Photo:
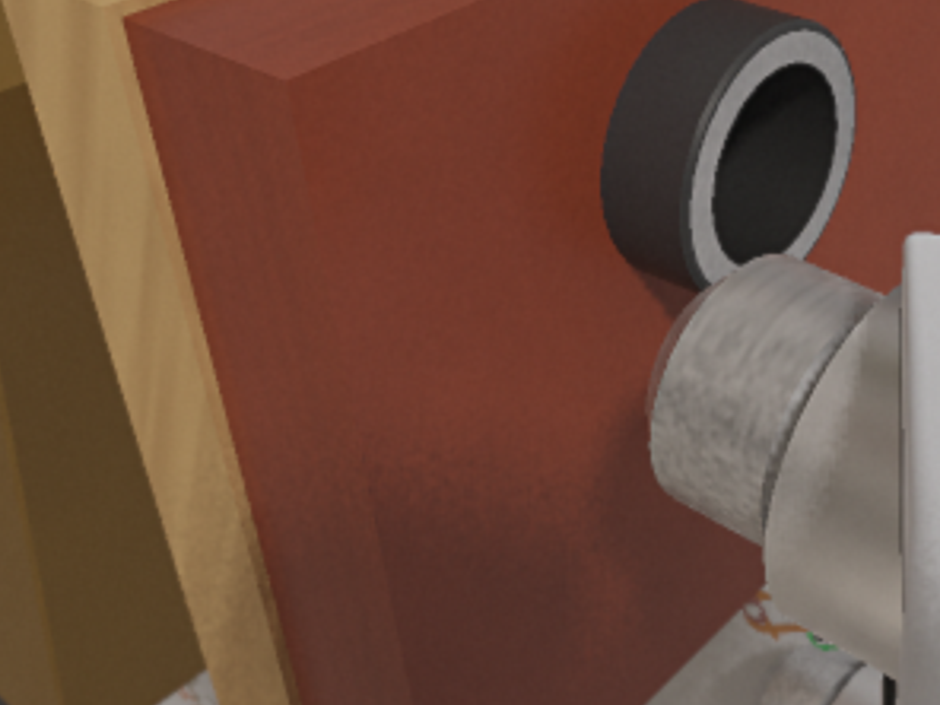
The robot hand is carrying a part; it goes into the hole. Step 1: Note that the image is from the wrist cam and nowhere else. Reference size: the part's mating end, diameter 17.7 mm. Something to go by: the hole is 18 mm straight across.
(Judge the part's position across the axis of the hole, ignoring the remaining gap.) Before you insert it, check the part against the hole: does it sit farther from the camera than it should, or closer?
Closer

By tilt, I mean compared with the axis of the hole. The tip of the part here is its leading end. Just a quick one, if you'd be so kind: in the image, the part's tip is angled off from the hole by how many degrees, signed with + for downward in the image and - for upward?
-2.0°

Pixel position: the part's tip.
(708, 364)

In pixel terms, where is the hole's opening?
(777, 166)

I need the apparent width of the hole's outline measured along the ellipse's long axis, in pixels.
213 px

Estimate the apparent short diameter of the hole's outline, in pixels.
111 px

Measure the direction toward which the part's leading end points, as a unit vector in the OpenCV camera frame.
[-0.82, -0.35, 0.46]

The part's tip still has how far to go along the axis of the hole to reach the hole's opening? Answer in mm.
13 mm

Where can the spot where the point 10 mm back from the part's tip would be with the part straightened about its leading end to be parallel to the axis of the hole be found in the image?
(832, 417)

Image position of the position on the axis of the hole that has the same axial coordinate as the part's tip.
(912, 213)

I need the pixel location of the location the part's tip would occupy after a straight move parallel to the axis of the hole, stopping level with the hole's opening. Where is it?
(560, 300)
